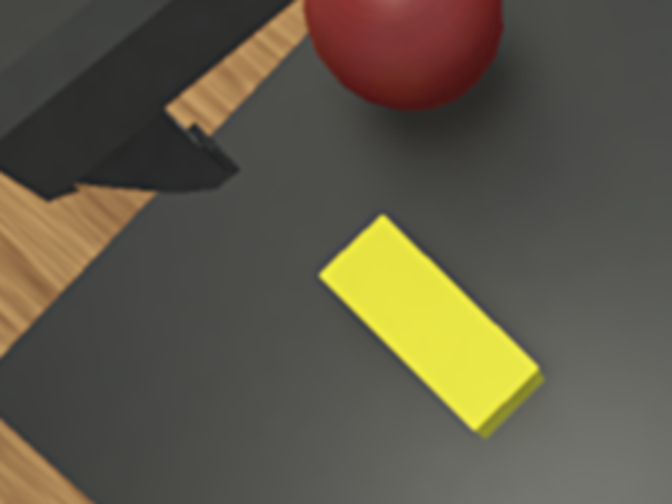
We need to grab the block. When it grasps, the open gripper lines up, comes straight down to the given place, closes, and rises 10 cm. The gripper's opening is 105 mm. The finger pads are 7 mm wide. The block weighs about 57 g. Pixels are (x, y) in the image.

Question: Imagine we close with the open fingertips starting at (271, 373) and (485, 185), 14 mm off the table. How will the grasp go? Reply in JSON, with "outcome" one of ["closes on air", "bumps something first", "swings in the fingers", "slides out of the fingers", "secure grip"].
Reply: {"outcome": "secure grip"}
